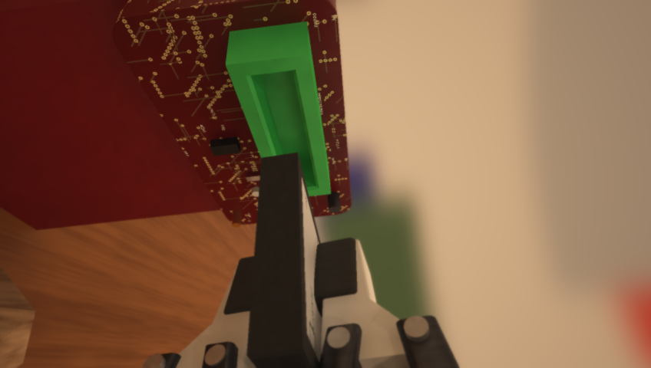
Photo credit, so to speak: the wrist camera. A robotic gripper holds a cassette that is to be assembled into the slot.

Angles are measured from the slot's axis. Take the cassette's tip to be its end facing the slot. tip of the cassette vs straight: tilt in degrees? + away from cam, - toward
+10°
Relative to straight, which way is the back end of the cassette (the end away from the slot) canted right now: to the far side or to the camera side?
Camera side
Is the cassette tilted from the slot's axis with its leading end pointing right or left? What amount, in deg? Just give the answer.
right, 1 deg
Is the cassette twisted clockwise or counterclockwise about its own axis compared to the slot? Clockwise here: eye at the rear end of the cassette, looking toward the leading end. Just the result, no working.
counterclockwise
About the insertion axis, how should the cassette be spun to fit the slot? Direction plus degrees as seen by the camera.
CW 2°
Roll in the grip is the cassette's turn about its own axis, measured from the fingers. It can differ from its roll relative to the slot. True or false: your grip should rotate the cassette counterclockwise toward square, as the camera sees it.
True
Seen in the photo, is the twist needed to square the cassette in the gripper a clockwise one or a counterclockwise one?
It's a counterclockwise twist.
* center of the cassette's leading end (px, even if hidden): (300, 223)
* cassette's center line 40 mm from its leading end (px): (304, 355)
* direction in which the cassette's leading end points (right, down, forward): [-0.07, -0.71, 0.70]
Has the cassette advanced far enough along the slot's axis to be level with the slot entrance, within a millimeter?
no
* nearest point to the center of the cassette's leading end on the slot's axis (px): (291, 225)
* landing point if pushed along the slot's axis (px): (297, 141)
